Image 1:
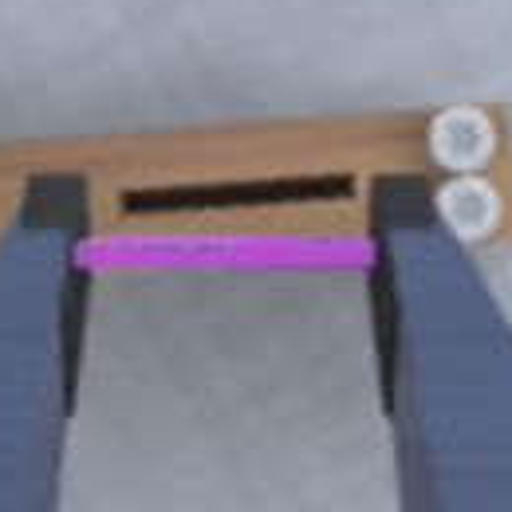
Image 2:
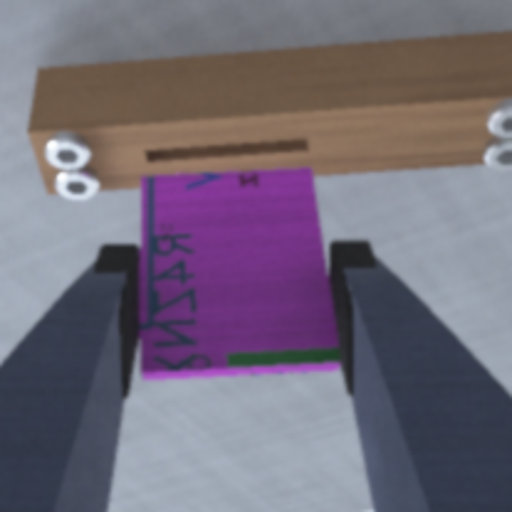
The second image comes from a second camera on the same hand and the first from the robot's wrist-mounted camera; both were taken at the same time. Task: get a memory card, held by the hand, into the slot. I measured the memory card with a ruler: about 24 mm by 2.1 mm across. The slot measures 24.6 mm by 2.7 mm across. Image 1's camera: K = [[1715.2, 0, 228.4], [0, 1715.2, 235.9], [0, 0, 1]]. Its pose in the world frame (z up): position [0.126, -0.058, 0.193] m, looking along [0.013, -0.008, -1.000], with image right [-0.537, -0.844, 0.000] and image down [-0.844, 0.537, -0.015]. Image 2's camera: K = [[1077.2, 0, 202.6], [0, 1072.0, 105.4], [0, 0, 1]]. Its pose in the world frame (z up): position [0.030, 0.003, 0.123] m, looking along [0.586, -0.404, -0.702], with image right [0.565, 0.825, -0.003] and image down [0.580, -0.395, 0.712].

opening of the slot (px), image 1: (237, 194)
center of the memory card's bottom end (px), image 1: (238, 246)
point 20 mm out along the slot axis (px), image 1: (238, 185)
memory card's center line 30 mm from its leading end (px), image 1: (224, 255)
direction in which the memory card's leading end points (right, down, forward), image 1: [0.04, -0.02, 1.00]
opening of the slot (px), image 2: (226, 150)
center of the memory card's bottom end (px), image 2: (226, 175)
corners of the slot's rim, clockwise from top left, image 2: (144, 150), (308, 138), (308, 150), (147, 162)
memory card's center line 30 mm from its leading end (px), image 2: (239, 357)
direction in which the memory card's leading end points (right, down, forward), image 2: [-0.04, -0.69, 0.73]
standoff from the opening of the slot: 9.8 mm
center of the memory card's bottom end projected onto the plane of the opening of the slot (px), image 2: (225, 125)
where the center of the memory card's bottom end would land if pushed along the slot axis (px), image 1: (237, 247)
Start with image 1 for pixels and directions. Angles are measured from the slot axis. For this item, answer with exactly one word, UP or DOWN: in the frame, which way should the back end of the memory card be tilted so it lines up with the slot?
UP
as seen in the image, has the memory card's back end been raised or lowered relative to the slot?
it's been lowered.
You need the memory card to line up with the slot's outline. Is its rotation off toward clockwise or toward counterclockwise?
It's off toward clockwise.
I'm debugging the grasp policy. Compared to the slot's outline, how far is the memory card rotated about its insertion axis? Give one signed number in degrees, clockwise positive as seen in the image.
4°
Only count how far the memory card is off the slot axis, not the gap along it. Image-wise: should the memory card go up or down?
Up
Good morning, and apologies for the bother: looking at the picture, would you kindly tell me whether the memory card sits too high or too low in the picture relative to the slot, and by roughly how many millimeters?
Too low, by 5.5 mm
